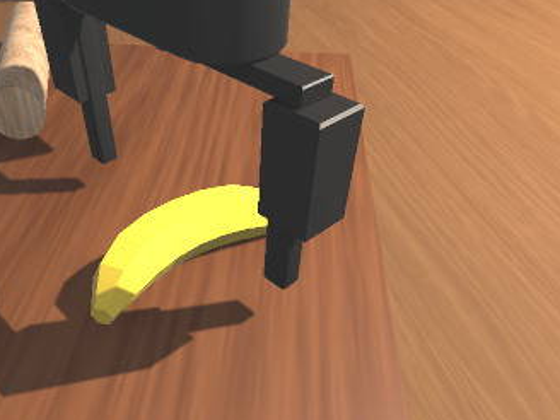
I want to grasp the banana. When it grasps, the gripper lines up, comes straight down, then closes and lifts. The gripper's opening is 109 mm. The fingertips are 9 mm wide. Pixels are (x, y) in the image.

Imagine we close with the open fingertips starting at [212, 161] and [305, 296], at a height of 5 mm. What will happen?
It's held firmly, and lifts cleanly.
